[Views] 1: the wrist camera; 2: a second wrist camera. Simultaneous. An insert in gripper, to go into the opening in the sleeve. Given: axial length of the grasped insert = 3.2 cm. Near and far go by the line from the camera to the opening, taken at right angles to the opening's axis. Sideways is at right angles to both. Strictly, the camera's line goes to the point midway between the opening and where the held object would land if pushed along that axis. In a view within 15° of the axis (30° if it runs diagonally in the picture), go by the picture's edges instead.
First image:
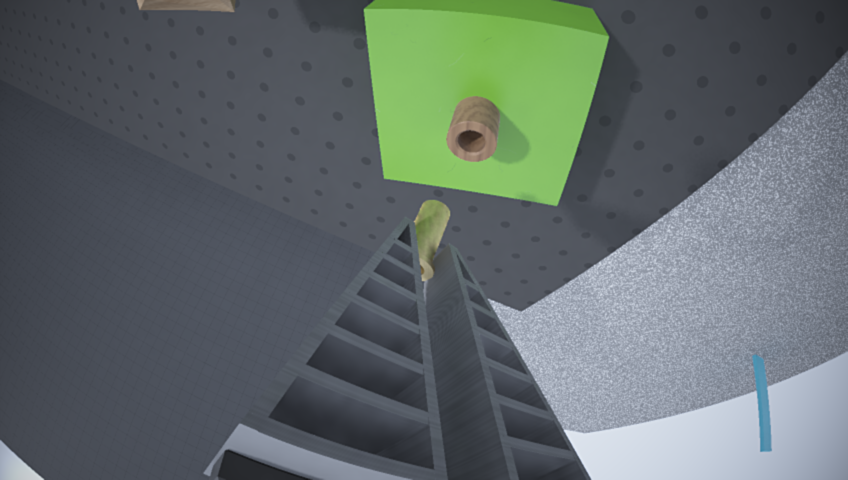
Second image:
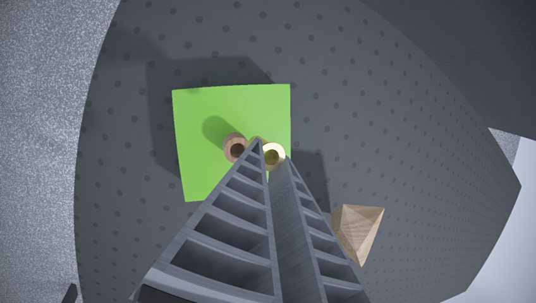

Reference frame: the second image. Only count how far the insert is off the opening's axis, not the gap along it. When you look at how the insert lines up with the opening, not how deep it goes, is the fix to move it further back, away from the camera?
Yes

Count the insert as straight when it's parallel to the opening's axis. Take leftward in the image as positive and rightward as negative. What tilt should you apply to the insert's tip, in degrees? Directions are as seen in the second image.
-4°

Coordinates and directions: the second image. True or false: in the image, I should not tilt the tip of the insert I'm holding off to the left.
True

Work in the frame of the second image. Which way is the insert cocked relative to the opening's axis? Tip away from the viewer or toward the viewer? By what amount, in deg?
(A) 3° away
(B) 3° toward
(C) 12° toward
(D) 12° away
B

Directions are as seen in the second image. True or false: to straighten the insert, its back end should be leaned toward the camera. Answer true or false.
true

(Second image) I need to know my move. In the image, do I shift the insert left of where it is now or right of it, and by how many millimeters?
Left of it, 15 mm

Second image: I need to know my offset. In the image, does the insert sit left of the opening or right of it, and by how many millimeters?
Right of it, 15 mm
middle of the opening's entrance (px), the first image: [471, 142]
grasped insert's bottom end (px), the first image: [435, 210]
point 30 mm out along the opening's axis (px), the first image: [462, 184]
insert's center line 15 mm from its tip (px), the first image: [425, 235]
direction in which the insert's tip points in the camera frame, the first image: [0.32, -0.75, 0.58]
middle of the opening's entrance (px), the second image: [237, 150]
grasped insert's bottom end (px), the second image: [256, 144]
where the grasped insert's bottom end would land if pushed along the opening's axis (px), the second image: [248, 135]
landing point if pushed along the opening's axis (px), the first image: [449, 160]
